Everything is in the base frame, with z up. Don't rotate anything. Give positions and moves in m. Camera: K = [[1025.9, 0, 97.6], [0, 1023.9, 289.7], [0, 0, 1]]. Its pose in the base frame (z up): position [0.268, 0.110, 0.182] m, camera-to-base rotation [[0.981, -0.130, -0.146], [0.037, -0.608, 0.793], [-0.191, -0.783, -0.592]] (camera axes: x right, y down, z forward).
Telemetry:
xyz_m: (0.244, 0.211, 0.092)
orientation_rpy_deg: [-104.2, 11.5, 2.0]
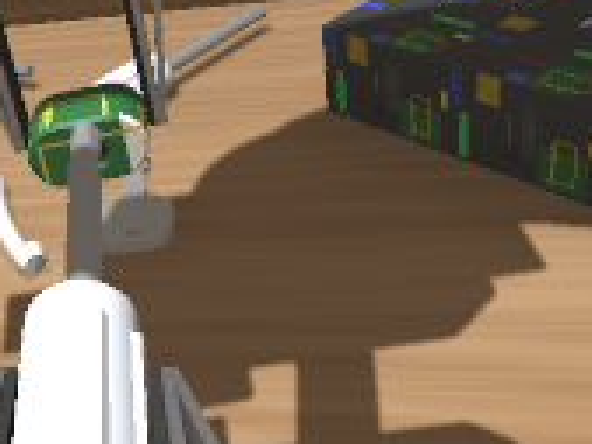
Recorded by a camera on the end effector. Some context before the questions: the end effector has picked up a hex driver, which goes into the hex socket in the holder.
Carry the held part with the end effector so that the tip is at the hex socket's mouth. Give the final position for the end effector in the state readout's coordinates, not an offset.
(0.244, 0.216, 0.084)
